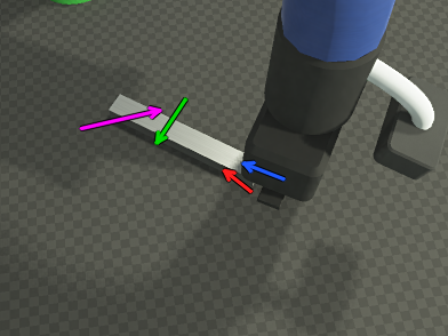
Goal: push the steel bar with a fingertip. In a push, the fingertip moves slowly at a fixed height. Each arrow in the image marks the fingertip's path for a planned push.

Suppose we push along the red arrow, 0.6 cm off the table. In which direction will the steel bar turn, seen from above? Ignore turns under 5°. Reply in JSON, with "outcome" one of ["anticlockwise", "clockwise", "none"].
{"outcome": "none"}
